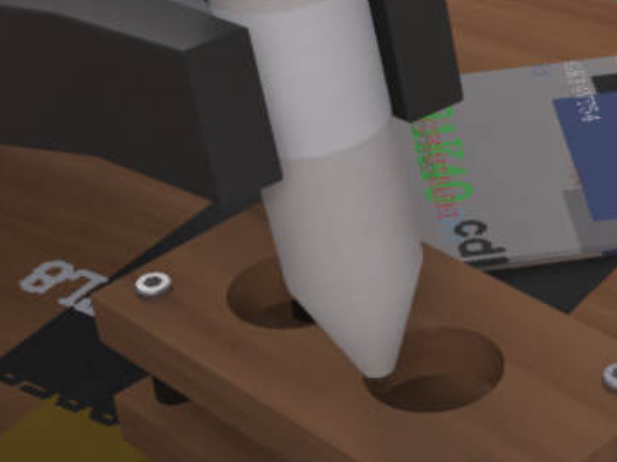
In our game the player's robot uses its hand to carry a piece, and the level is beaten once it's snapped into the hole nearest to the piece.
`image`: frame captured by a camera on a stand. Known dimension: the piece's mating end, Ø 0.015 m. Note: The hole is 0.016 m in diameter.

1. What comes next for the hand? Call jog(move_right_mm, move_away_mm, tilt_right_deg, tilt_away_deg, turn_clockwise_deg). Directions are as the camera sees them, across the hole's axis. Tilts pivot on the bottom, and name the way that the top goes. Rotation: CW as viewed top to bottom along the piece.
jog(6.1, 0.5, 6, -3, 0)

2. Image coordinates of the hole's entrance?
(433, 368)

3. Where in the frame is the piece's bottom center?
(378, 368)

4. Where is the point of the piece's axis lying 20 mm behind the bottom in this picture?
(341, 215)

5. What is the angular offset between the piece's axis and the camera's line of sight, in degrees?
55.9

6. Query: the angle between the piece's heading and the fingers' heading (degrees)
93.8

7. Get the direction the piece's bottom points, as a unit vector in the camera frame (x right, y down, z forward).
[0.14, 0.81, 0.56]

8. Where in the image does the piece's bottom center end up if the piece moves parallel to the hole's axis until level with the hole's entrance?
(379, 377)

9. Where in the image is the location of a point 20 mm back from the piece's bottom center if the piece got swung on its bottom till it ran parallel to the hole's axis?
(360, 216)

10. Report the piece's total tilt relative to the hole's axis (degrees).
6.1

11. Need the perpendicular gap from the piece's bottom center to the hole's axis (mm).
6.1
